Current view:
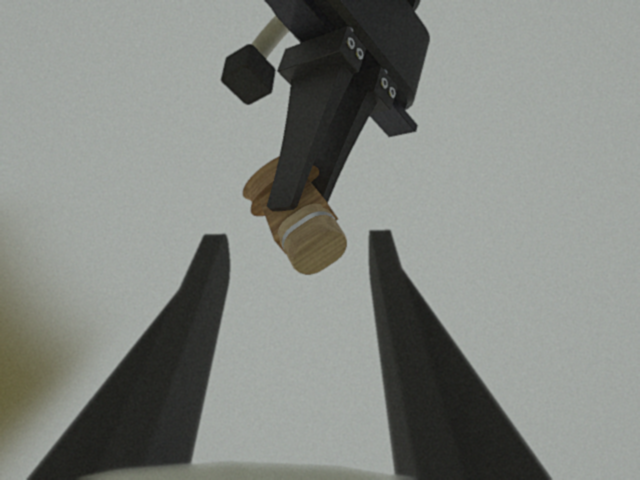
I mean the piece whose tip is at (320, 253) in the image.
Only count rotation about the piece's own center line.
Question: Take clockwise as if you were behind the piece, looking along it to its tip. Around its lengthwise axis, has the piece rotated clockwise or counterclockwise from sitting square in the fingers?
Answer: Counterclockwise

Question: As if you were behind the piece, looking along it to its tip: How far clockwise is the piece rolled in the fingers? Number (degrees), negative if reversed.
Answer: -11
